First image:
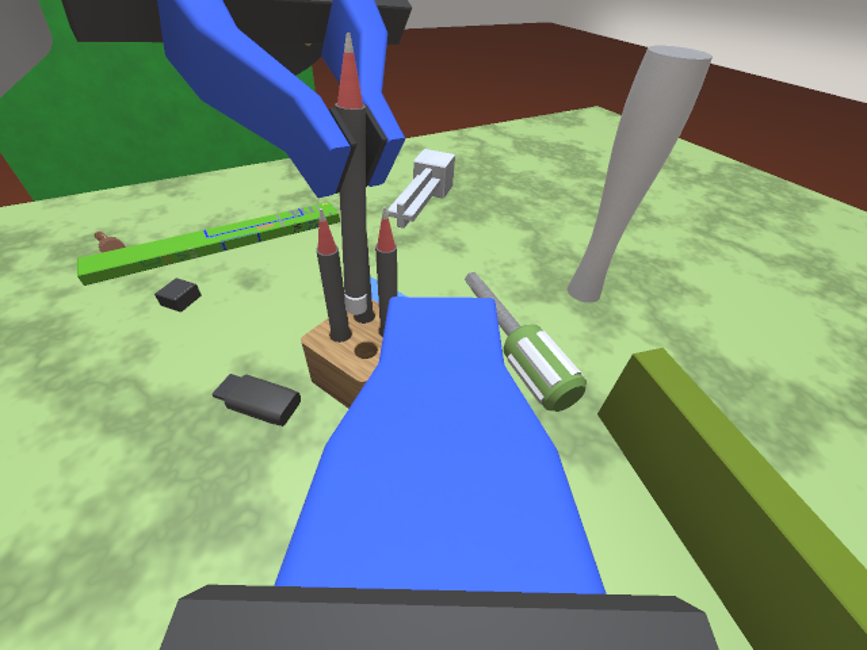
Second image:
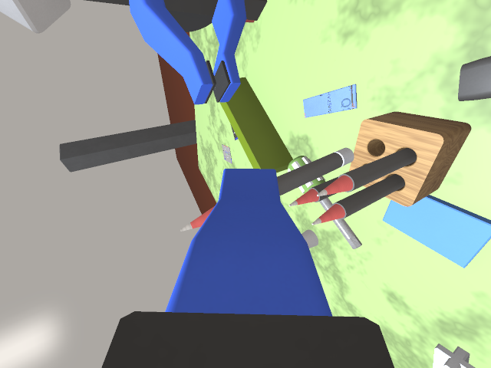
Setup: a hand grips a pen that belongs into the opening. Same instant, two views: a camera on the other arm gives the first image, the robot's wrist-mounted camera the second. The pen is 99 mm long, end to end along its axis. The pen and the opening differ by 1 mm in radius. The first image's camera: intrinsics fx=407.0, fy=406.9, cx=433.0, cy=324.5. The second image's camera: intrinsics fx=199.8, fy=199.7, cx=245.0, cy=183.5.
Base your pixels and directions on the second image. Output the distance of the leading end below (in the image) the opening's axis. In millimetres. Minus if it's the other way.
-1.8
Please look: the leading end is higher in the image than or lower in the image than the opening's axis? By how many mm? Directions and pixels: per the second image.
higher, 1.8 mm
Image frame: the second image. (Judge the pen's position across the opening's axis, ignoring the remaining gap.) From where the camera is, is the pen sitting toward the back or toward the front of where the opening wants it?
front
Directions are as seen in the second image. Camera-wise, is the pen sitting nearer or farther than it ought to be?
nearer
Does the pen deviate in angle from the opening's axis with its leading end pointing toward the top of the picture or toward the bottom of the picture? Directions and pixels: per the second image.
up
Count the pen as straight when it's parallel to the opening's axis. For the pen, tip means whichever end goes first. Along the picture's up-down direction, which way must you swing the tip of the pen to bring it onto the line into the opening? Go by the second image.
Downward
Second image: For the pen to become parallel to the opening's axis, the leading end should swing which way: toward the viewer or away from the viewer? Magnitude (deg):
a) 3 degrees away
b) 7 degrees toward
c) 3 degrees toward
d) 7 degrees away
a
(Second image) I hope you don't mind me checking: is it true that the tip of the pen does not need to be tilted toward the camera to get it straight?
Yes
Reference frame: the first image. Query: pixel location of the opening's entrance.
[366, 349]
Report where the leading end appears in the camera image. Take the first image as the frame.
[356, 309]
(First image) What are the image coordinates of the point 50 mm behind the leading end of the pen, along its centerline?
[353, 200]
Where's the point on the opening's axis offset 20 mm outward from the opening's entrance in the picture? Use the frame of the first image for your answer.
[363, 319]
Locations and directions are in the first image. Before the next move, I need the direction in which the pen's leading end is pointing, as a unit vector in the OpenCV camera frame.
[-0.10, 0.75, 0.65]
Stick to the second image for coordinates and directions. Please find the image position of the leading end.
[348, 154]
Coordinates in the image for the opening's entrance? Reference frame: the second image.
[375, 148]
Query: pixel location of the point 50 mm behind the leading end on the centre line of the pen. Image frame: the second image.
[277, 186]
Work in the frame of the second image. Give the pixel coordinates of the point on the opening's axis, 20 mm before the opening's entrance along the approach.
[354, 155]
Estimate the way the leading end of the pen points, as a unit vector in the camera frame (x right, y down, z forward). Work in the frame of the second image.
[0.87, -0.36, 0.34]
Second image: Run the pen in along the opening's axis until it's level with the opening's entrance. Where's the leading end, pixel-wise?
[377, 144]
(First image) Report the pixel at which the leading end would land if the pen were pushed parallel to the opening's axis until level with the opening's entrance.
[360, 352]
